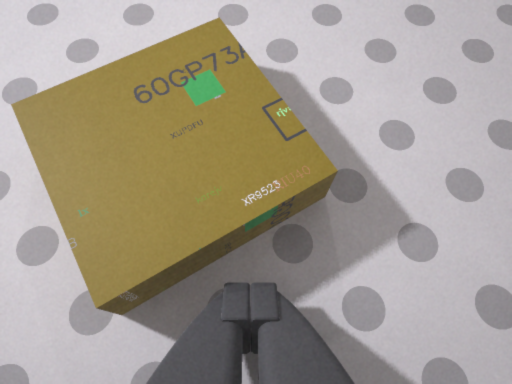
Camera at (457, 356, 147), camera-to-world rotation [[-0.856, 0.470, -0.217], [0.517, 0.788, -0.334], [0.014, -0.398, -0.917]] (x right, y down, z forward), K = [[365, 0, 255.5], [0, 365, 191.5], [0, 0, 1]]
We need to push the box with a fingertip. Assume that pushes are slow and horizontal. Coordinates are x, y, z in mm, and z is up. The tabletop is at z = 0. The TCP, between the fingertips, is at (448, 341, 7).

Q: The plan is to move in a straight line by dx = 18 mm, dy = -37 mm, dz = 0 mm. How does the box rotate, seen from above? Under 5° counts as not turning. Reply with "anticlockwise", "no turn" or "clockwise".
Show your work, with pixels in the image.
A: The push goes from (250, 299) to (162, 239).
In the image, it goes mostly left.
The center of mass is at (175, 152). Projected to the push's height, it's at (177, 159).
The push's line passes below the center of mass.
Pushing left, below the center of mass, turns it clockwise.
Answer: clockwise

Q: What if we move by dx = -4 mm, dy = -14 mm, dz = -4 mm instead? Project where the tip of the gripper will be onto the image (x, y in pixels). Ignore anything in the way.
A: (242, 263)
